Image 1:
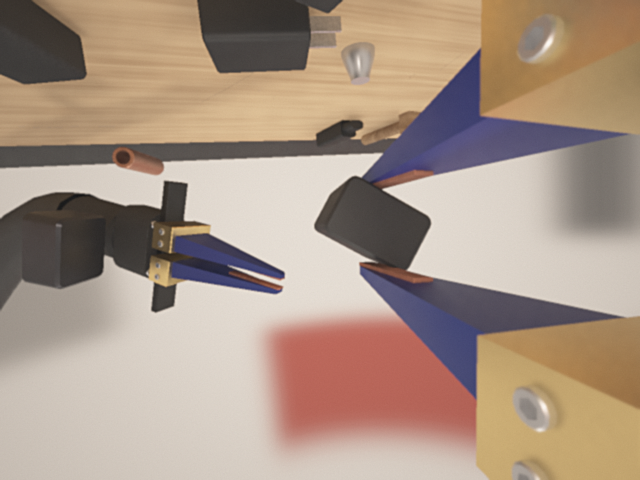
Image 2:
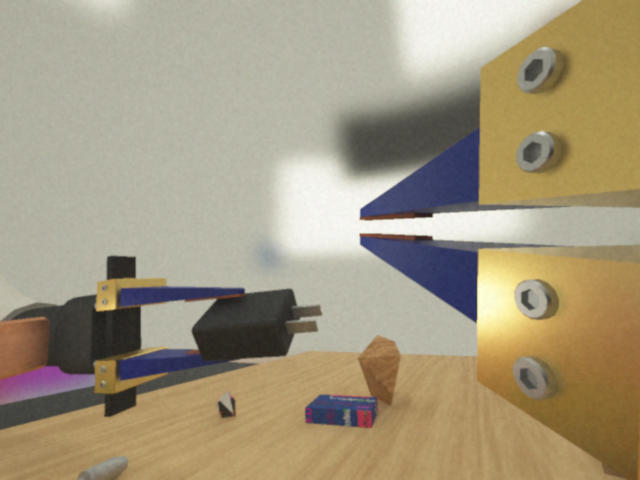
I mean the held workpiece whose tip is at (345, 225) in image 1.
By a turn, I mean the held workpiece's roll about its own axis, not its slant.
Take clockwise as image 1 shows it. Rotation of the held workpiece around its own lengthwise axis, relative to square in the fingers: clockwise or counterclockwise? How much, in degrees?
clockwise, 28°
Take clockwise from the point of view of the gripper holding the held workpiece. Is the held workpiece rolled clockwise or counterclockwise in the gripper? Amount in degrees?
clockwise, 28°
